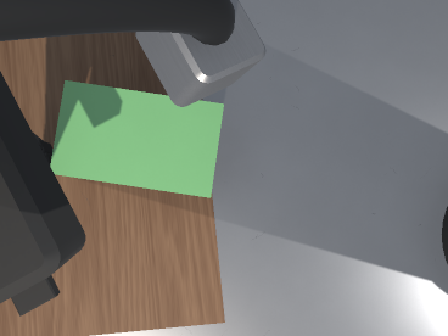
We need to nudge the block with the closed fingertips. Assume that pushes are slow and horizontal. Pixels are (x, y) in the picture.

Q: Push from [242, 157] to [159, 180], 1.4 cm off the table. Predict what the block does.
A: It slides, and turns clockwise by about 15° (seen from above).
